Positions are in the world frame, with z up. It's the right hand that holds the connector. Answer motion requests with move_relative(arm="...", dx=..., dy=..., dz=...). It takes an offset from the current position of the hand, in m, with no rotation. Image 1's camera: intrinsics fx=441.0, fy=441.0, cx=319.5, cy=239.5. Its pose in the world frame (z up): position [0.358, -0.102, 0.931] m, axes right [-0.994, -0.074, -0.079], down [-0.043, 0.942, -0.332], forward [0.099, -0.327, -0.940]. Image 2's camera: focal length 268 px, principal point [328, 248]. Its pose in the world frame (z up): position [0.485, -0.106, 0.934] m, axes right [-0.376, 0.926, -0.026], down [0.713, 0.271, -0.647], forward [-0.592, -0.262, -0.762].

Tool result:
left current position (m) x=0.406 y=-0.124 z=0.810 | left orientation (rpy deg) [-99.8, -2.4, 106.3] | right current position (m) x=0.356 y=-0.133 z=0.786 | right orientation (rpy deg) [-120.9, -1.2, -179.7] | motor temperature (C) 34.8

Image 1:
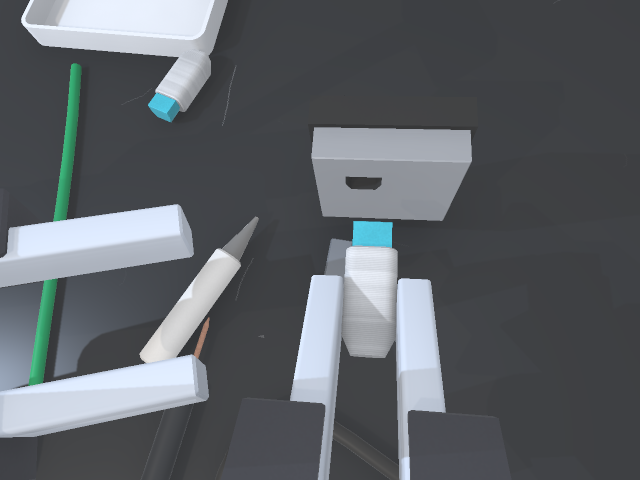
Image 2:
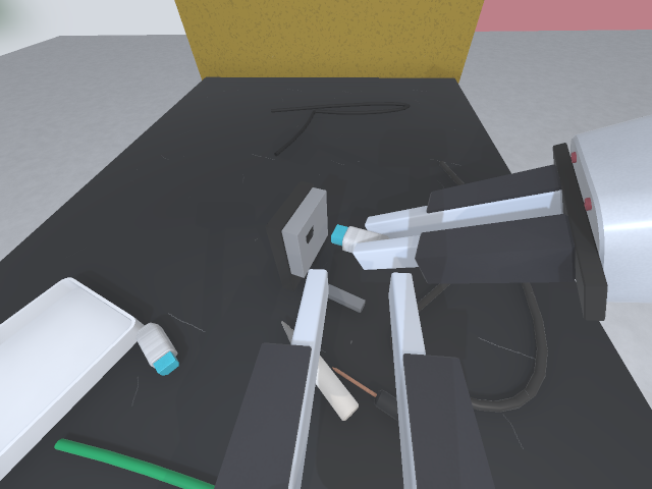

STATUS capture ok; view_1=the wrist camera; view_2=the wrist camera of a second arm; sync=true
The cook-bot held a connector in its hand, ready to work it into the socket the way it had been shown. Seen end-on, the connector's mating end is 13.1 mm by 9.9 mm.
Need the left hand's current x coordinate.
0.406 m

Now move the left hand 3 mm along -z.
move_relative(arm="left", dx=0.000, dy=0.000, dz=-0.003)

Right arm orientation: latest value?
[-120.9, -1.2, -179.7]
